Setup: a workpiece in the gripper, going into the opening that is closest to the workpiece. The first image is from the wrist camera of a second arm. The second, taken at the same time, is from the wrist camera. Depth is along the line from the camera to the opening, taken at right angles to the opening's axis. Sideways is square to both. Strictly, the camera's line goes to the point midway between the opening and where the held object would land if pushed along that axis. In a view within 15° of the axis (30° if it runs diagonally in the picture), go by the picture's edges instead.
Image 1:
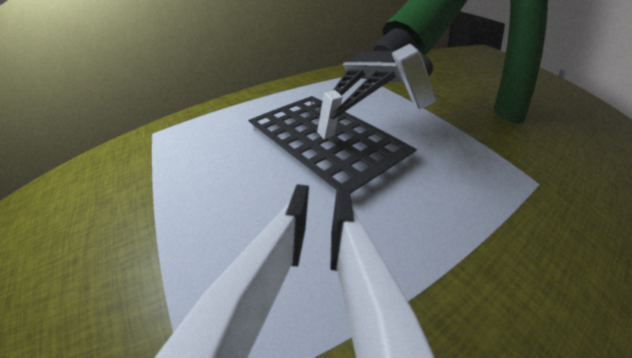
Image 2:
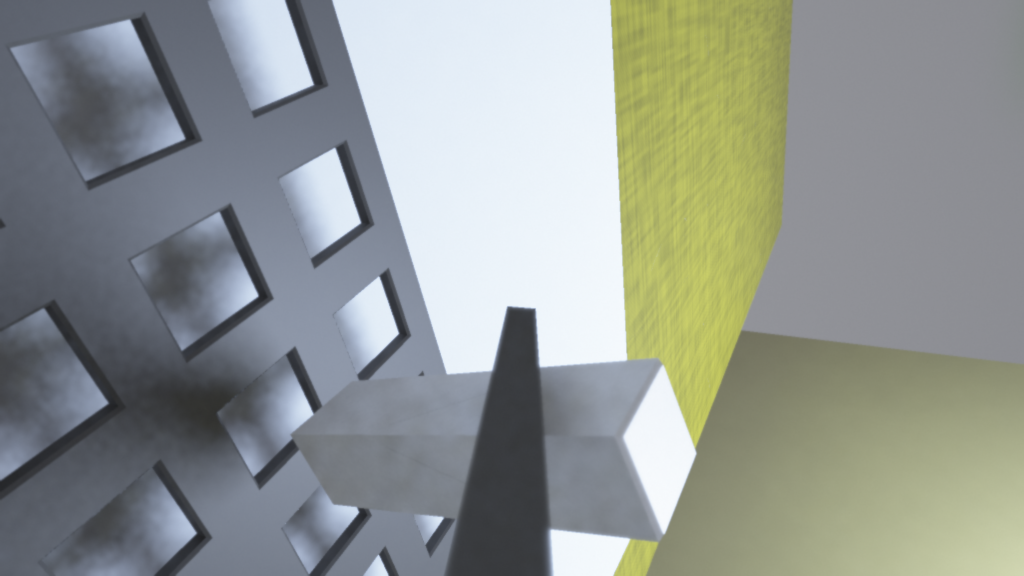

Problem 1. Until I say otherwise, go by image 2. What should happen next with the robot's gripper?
Tilt the workpiece's back end 9 degrees toward the bottom of the picture and 13 degrees away from the viewer, pivoting on its tip. Roll it 4 degrees anticlockwise, as seen from its back end. Shift the workpiece 1.0 mm toward the top of the picture and 3.2 mm toward the viewer. Then guide it straight in.
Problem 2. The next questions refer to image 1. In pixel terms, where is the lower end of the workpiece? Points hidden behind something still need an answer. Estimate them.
(325, 134)
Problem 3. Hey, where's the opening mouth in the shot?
(328, 143)
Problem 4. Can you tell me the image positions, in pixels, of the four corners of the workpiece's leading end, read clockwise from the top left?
(317, 132), (326, 129), (333, 135), (324, 139)
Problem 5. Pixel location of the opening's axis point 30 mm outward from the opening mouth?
(327, 122)
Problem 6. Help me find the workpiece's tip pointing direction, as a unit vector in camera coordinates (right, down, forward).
[-0.11, 0.60, 0.79]
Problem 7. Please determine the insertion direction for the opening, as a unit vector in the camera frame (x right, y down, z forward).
[0.05, 0.76, 0.65]
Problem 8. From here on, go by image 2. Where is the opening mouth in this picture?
(277, 416)
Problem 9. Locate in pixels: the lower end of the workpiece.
(340, 441)
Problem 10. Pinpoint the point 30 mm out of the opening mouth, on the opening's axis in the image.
(410, 454)
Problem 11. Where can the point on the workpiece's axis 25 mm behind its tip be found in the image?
(445, 442)
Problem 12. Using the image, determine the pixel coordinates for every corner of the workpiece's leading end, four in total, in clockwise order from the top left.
(292, 434), (348, 386), (382, 446), (331, 498)
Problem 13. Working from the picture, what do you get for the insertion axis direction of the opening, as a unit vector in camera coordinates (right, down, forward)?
[-0.87, -0.09, 0.48]
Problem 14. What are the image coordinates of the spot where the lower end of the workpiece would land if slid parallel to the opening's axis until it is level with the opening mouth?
(288, 426)
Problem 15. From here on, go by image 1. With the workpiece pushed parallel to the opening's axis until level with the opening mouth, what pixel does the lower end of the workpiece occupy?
(325, 142)
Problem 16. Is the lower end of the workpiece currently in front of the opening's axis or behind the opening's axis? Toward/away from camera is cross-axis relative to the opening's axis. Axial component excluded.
behind
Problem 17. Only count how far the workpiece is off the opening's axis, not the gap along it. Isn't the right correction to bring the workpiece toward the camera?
Yes
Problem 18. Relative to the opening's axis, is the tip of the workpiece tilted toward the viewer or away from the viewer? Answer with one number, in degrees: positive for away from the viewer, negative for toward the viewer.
12
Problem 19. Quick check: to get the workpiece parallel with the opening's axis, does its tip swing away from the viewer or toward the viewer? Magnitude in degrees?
12 degrees toward
